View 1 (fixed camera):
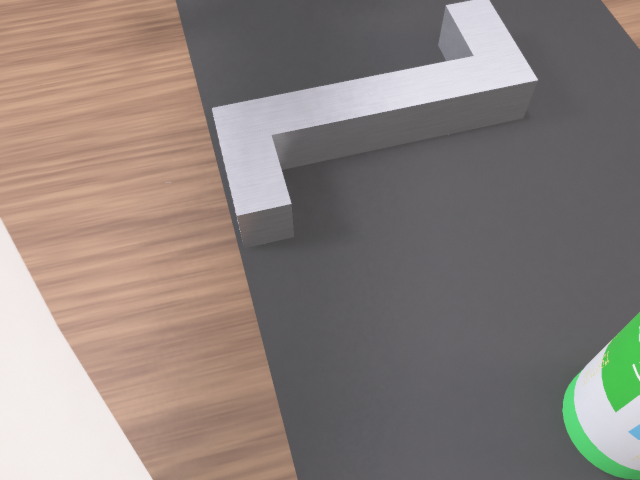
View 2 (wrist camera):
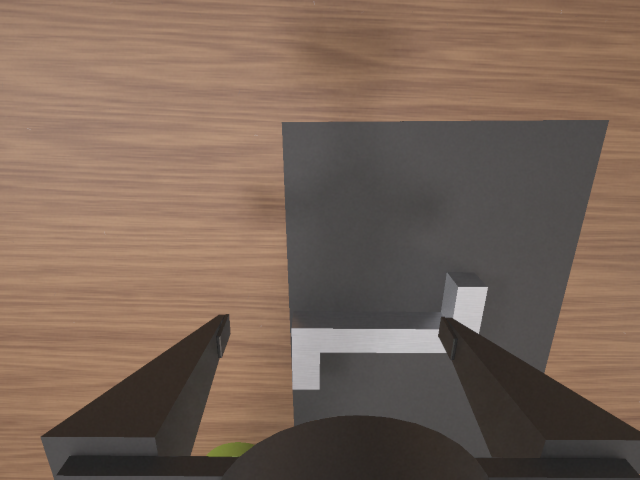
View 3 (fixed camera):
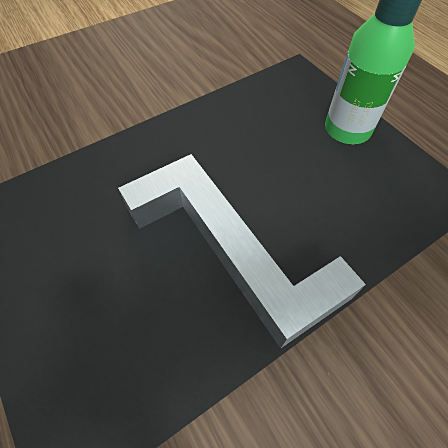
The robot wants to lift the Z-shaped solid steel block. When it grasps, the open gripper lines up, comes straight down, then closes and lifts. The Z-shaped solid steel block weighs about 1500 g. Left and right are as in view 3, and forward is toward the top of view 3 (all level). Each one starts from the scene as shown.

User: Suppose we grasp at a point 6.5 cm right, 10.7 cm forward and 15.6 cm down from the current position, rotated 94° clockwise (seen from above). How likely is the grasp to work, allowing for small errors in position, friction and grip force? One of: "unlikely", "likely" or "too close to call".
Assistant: too close to call

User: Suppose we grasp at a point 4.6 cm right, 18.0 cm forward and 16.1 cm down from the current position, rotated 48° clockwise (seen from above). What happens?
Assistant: A finger hits the Z-shaped solid steel block on the way in.
